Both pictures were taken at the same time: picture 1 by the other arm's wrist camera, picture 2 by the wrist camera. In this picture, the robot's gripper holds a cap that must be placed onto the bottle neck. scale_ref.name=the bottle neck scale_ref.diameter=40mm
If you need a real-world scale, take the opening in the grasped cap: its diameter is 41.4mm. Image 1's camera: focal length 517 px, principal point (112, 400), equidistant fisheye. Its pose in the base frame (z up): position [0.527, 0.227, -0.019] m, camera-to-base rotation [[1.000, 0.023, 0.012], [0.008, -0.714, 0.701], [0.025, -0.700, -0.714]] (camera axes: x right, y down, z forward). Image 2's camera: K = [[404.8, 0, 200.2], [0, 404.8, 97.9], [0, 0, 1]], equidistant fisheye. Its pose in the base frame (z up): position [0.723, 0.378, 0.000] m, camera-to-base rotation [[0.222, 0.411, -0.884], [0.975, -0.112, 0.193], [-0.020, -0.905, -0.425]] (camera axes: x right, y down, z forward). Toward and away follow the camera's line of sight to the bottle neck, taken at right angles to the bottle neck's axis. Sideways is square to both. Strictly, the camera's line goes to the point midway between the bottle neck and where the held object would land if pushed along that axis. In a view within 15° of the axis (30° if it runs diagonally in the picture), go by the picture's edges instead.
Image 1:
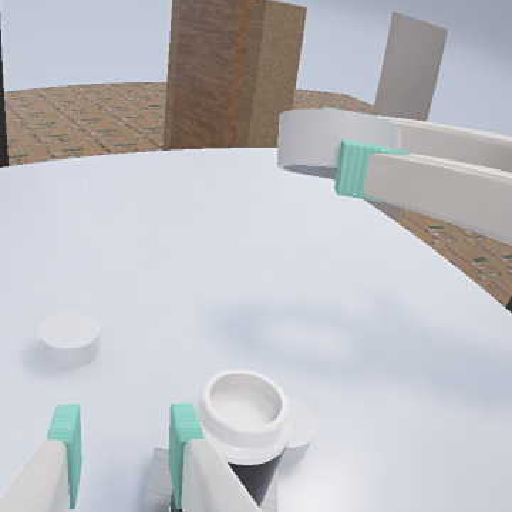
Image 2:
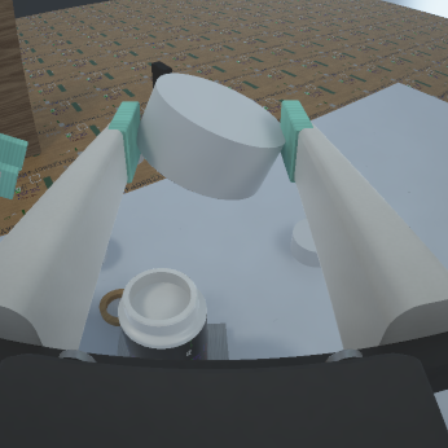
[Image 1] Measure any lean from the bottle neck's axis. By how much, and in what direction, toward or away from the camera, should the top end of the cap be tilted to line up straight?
23° toward the camera

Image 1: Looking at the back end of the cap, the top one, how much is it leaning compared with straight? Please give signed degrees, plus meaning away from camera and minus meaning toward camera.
+23°

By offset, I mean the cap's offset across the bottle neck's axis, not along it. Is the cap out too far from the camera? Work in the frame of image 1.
Yes

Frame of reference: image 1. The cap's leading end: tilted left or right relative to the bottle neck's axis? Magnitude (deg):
right, 8 deg
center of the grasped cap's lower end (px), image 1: (337, 174)
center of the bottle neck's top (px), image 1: (246, 398)
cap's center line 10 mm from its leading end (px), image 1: (339, 148)
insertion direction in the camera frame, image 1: [-0.02, 0.70, 0.71]
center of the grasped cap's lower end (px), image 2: (199, 156)
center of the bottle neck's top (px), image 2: (159, 294)
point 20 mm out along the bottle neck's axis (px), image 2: (156, 270)
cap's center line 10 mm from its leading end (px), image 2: (211, 132)
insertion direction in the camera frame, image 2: [0.02, 0.90, 0.43]
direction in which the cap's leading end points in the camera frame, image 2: [-0.39, 0.86, 0.33]
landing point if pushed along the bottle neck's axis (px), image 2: (203, 320)
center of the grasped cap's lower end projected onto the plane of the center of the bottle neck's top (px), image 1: (281, 371)
